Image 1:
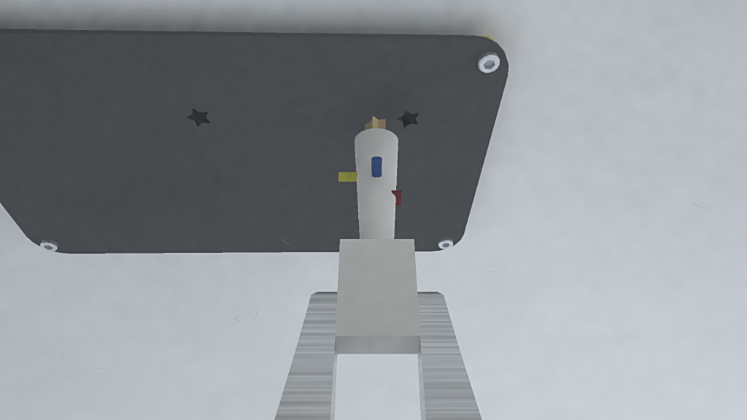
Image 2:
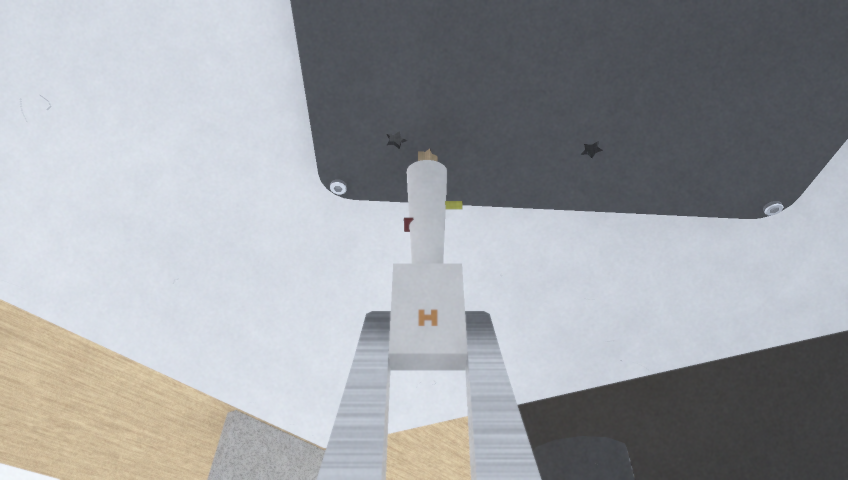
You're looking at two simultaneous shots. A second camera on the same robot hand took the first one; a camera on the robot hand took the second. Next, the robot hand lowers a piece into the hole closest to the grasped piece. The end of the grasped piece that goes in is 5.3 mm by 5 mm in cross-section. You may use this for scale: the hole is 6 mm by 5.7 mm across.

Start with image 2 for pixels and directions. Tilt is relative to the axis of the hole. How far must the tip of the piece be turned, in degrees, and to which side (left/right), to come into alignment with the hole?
2 degrees, right
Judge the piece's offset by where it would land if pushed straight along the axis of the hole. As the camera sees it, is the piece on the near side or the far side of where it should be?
the far side
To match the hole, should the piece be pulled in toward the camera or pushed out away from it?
Pulled in
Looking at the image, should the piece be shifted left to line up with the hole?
Yes
